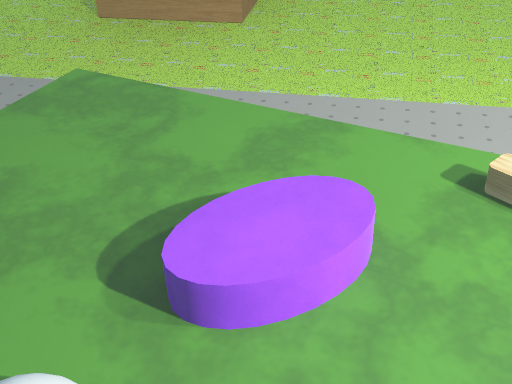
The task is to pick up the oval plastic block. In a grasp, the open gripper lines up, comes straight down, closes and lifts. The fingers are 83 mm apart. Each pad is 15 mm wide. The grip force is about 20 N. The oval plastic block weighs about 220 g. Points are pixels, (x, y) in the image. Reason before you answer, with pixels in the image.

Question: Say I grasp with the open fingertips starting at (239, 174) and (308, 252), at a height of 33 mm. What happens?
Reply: Way in: clear.
Between the pads: nothing. They close 3 mm short of it.
Answer: The fingers miss it, and close on air.
